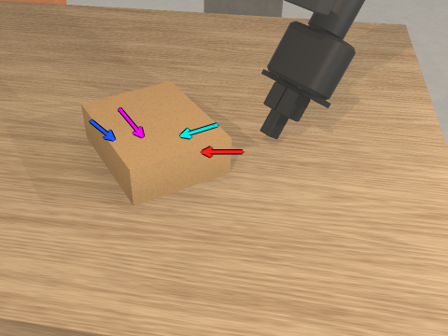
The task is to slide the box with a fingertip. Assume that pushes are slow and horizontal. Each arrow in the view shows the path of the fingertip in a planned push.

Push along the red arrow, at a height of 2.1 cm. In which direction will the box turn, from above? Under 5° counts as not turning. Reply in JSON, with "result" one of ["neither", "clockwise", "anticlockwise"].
{"result": "clockwise"}

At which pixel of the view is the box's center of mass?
(153, 137)

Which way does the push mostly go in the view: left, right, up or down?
left

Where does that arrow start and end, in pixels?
From (241, 151) to (203, 152)
